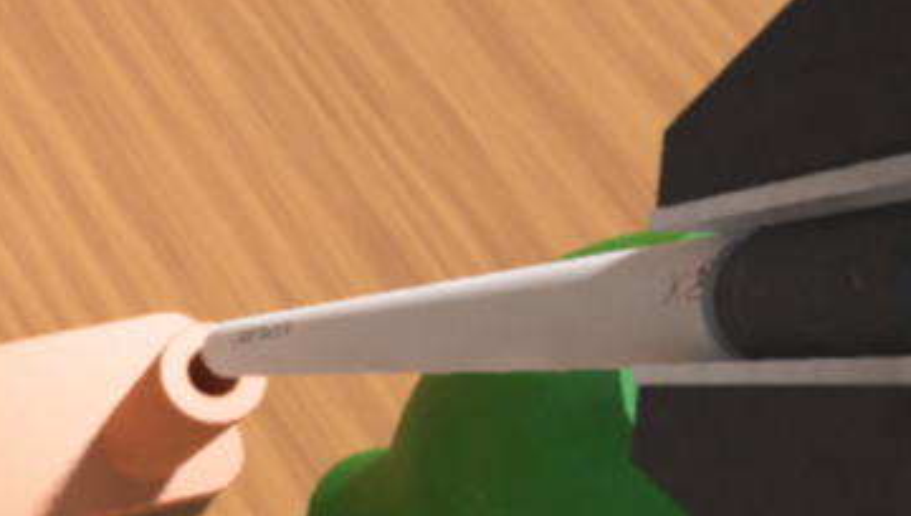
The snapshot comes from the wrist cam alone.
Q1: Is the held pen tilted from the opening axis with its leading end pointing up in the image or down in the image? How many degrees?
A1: up, 18.8°

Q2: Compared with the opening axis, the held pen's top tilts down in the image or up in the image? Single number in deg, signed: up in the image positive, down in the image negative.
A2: -18.8

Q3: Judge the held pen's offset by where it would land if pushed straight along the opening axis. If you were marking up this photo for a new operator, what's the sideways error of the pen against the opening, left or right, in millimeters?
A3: Left, 6.3 mm

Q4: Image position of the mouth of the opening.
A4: [213, 371]

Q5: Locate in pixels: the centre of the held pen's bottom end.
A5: [200, 352]

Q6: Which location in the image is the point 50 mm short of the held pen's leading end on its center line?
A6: [312, 341]

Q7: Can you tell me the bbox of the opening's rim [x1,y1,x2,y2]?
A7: [187, 347, 239, 396]

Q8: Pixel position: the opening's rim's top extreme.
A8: [211, 347]

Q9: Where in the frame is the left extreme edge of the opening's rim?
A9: [187, 372]

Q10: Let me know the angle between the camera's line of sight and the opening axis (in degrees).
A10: 27.1°

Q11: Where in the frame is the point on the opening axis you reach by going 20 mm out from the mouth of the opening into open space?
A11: [250, 335]

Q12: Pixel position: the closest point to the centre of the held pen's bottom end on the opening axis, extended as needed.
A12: [233, 352]

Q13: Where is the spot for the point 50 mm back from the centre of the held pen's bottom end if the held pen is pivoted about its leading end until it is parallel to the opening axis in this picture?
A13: [314, 229]

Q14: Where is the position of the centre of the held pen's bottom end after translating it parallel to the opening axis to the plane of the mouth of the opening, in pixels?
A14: [182, 371]
